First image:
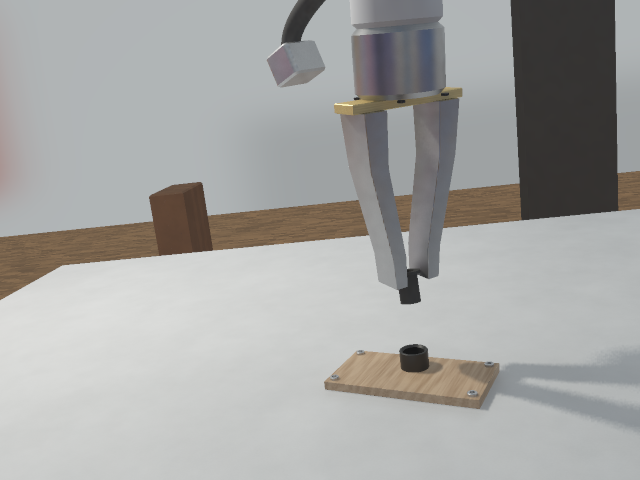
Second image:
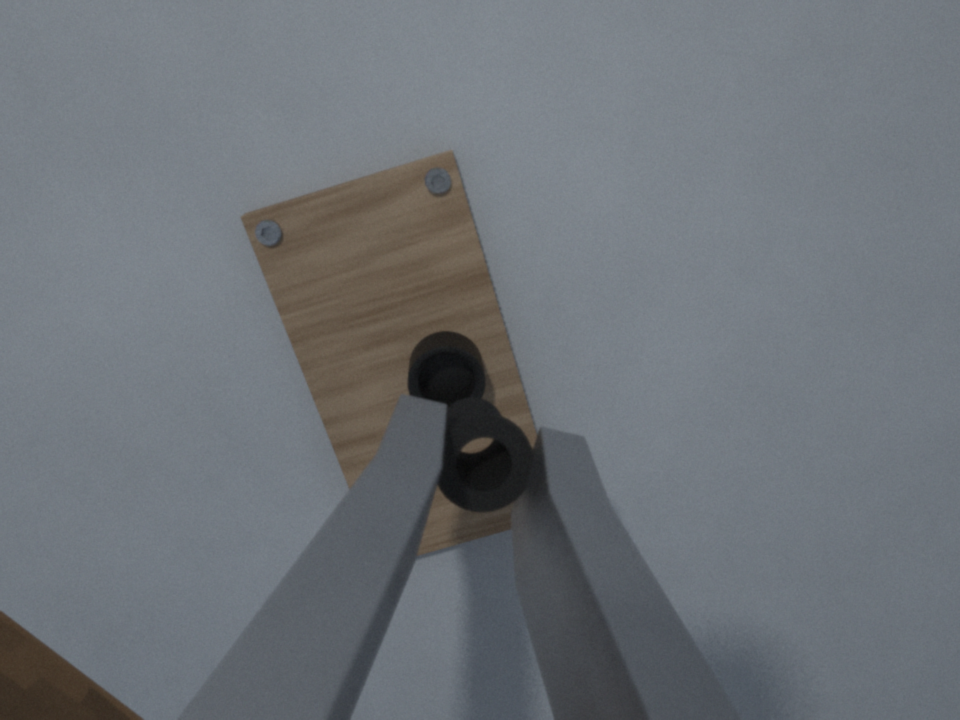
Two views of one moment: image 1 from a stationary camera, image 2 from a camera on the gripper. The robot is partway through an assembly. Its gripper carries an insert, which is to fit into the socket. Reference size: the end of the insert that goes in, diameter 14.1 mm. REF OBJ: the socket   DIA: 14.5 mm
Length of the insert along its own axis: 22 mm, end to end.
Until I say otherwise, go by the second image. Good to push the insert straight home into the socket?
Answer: No. Swing the insert's tail end 4° left and 7° away from the camera, pivoting on its tip. Shift the insert 0.005 m left and 0.002 m away from the camera. Then guide it straight in.

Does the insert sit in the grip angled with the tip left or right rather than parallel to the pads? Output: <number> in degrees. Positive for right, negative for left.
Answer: -3
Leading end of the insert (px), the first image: [410, 302]
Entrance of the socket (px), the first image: [413, 349]
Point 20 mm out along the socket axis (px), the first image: [410, 322]
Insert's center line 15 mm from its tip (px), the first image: [407, 280]
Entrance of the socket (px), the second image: [446, 383]
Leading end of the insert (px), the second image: [471, 429]
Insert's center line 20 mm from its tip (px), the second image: [482, 461]
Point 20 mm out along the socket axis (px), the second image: [447, 415]
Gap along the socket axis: 0.033 m
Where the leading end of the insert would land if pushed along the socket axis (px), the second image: [466, 374]
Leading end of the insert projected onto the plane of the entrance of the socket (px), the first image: [414, 346]

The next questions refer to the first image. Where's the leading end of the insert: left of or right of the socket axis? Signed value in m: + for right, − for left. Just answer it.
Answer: 0.001

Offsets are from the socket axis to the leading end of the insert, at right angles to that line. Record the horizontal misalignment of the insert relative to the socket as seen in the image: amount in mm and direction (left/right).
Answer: 1 mm right
